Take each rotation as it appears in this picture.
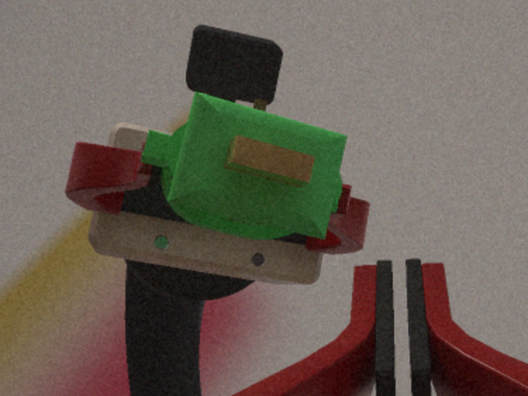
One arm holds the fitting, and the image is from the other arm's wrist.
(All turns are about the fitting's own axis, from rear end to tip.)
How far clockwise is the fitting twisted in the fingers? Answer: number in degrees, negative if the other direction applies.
3
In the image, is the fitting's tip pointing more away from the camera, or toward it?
Toward
